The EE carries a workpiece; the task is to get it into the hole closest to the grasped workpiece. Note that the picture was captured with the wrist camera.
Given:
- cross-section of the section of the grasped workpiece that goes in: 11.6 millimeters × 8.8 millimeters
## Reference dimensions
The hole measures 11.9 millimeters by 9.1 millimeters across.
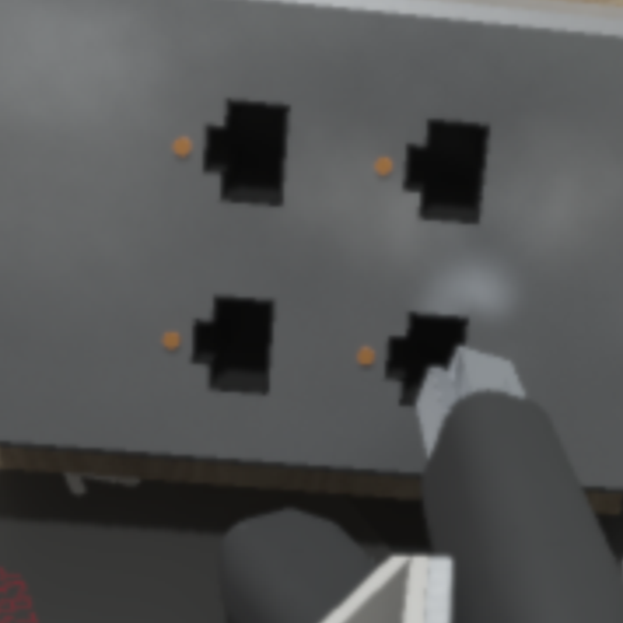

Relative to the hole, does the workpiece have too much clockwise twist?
Yes.

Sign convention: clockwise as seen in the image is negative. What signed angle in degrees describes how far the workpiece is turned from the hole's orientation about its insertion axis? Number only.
-14

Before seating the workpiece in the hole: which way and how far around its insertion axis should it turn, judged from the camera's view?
counterclockwise 14°

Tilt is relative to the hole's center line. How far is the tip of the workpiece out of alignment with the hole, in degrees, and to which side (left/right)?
6 degrees, left

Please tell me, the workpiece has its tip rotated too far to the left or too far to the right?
Too far to the left.

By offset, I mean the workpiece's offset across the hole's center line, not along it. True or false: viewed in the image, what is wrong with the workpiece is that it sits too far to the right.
True

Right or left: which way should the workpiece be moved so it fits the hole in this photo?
left

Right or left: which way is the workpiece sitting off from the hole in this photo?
right

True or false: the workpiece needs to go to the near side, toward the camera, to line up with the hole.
True

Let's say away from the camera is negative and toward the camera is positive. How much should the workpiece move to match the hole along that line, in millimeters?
+1.3 mm
